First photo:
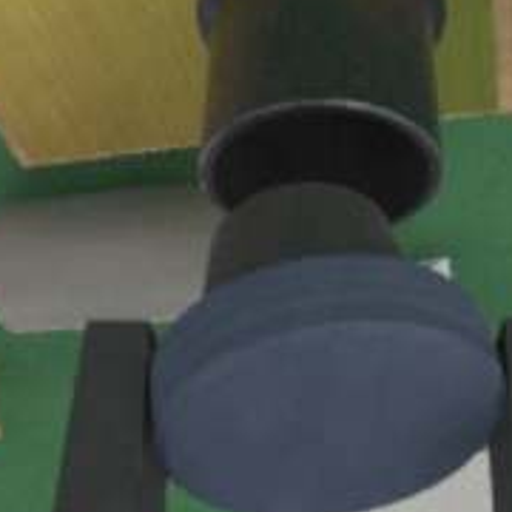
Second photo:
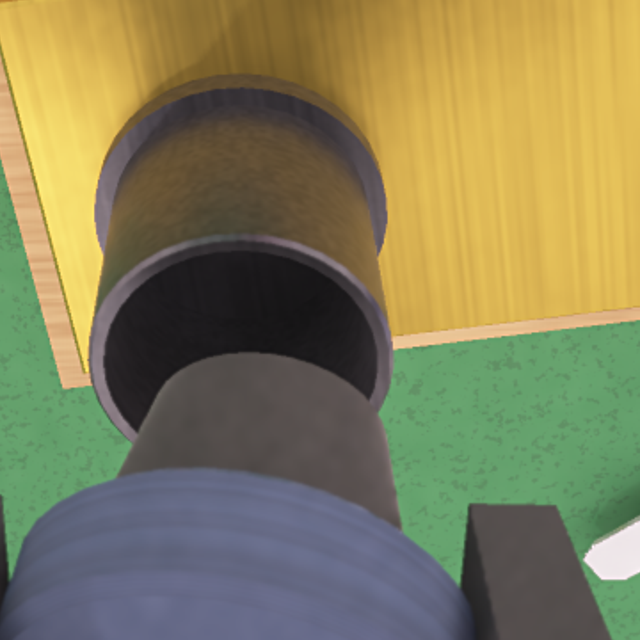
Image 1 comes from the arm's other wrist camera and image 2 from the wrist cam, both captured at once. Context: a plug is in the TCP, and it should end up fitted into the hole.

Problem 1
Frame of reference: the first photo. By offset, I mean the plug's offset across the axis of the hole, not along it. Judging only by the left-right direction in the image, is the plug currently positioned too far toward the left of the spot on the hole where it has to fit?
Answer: Yes
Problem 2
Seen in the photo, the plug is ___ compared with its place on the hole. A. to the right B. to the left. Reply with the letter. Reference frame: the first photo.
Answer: B
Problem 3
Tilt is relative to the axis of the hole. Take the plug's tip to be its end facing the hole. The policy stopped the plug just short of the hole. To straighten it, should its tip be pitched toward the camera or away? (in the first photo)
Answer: Its tip should be pitched toward the camera.
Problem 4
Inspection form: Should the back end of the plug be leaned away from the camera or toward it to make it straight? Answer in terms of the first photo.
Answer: The back end should be leaned 11° away from the camera.
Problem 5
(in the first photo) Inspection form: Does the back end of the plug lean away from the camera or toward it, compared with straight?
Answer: The back end leans 11° toward the camera.
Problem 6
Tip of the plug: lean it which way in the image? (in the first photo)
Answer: Right
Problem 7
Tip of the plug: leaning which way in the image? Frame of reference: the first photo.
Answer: Left
